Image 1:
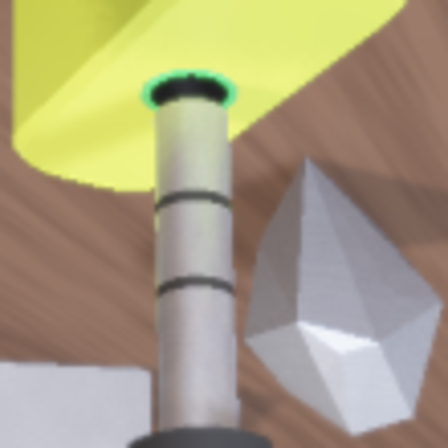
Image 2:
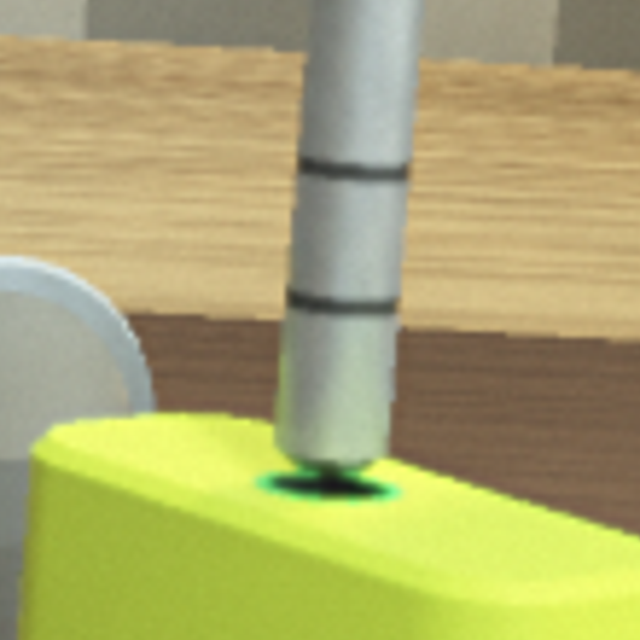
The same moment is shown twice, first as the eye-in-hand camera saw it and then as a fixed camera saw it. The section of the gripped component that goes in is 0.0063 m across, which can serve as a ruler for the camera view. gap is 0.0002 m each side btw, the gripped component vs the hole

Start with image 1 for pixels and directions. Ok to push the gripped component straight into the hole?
Yes. It's lined up and straight, so slide it straight in.
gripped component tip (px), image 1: (190, 107)
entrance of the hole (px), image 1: (189, 94)
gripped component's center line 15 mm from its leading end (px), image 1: (194, 273)
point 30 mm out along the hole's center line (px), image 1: (197, 432)
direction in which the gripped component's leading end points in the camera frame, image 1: [-0.03, -0.97, 0.22]
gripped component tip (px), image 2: (328, 465)
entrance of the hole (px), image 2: (328, 487)
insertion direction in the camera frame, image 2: [-0.09, 0.99, 0.13]
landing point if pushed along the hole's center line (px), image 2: (326, 487)
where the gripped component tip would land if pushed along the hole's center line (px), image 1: (190, 94)
